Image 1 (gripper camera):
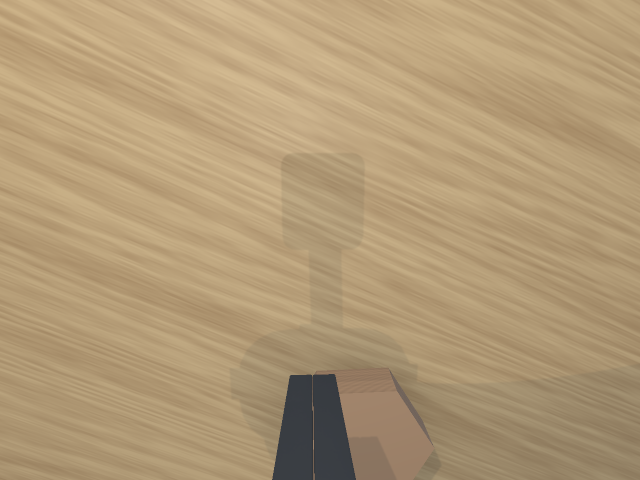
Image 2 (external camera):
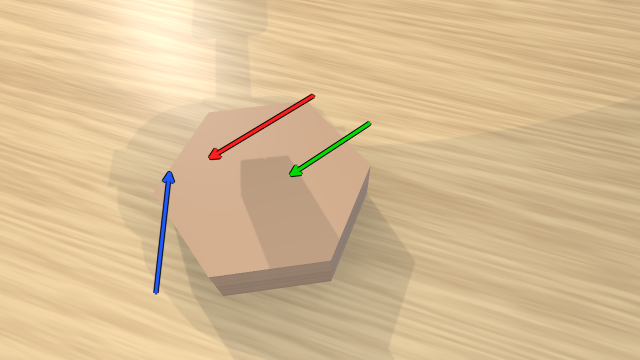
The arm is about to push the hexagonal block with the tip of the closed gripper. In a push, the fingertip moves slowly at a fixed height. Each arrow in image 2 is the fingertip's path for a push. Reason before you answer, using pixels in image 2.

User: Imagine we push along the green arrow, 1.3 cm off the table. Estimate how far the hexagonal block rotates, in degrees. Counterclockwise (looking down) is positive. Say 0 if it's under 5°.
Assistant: Center of mass: (267, 193)
Path: (368, 123) to (291, 174)
The line of the push goes through the center of mass.
That leaves almost no lever to turn it.
Answer: 0
